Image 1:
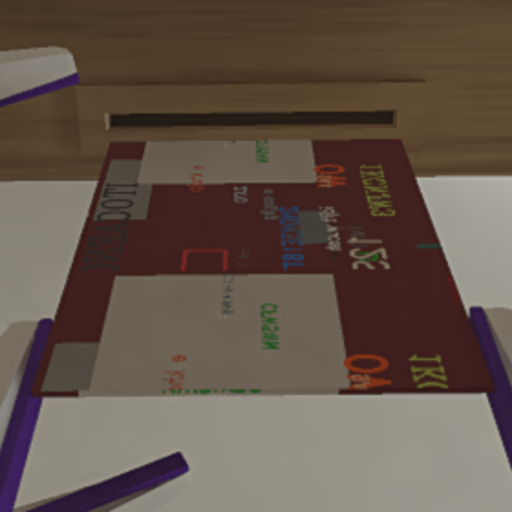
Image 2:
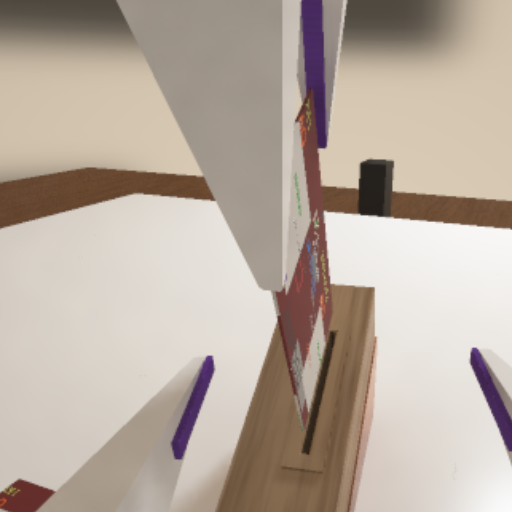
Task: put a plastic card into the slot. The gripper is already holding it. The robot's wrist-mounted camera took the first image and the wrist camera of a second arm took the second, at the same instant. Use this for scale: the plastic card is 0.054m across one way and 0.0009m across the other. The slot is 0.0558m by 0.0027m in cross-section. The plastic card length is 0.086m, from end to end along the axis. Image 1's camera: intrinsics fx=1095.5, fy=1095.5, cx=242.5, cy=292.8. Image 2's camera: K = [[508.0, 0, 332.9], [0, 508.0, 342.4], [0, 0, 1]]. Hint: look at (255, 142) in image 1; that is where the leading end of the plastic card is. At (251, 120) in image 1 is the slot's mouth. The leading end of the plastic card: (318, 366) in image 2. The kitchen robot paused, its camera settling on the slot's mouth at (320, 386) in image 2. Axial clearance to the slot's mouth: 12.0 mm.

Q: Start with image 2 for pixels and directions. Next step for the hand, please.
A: It's lined up and straight, so slide it straight in.
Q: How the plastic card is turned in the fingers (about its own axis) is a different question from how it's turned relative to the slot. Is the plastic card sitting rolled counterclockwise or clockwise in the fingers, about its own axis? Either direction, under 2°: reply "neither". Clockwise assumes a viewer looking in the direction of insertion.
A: neither
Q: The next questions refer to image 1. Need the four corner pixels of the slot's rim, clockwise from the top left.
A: (108, 115), (394, 111), (393, 125), (109, 128)
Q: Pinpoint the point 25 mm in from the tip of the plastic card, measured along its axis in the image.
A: (257, 193)
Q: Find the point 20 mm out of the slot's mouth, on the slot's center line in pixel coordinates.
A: (251, 156)
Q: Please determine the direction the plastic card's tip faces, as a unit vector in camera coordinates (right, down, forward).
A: [0.00, -0.46, 0.89]
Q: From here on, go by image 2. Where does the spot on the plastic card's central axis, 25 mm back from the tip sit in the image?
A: (312, 319)
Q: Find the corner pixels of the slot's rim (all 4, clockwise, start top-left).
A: (329, 330), (336, 331), (308, 453), (301, 452)
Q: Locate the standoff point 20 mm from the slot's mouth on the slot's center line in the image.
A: (315, 353)
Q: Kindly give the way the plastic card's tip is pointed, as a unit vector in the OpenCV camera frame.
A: [0.06, 0.64, 0.77]
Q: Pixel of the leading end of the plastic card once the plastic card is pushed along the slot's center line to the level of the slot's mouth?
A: (321, 385)
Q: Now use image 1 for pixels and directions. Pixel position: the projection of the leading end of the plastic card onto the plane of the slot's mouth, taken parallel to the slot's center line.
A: (254, 121)
